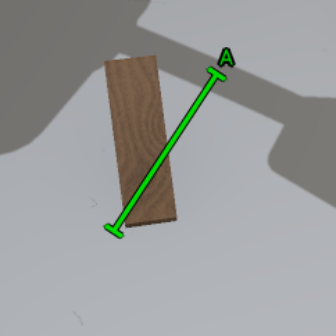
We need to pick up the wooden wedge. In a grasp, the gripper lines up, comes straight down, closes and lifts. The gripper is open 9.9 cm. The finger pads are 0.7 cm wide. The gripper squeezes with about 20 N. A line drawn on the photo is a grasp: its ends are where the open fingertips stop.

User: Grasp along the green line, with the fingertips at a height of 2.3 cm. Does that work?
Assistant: No
